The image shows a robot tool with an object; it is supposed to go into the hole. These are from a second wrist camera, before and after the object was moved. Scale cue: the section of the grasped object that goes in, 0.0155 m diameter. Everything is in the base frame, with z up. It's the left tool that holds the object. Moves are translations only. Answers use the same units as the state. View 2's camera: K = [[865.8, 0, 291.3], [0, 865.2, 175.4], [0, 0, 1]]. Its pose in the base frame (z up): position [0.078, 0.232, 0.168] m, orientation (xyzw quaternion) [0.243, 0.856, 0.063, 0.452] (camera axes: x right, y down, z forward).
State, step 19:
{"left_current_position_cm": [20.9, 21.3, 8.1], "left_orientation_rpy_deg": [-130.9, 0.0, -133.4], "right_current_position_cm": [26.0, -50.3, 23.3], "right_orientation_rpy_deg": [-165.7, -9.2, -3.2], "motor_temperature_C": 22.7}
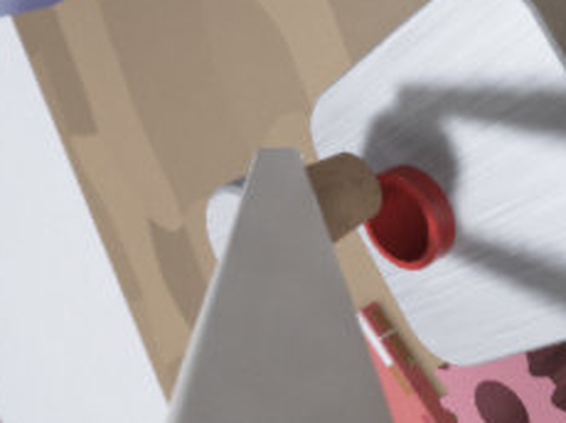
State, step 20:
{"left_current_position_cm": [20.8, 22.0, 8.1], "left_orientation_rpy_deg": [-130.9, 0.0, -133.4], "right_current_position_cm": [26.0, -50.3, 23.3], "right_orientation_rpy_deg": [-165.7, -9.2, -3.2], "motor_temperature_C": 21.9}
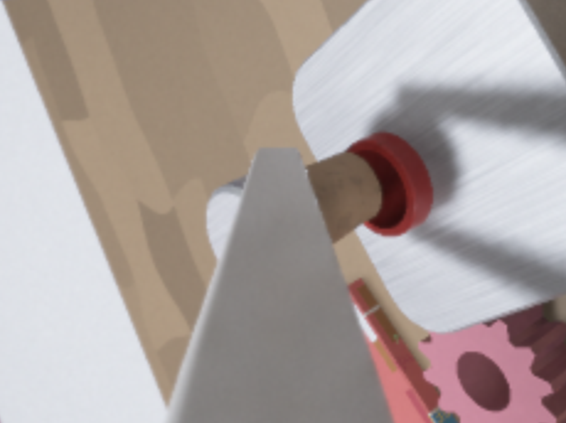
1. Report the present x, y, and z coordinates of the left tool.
[20.8, 22.0, 8.1]
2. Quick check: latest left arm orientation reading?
[-130.9, 0.0, -133.4]
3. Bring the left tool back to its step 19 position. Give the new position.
[20.9, 21.3, 8.1]
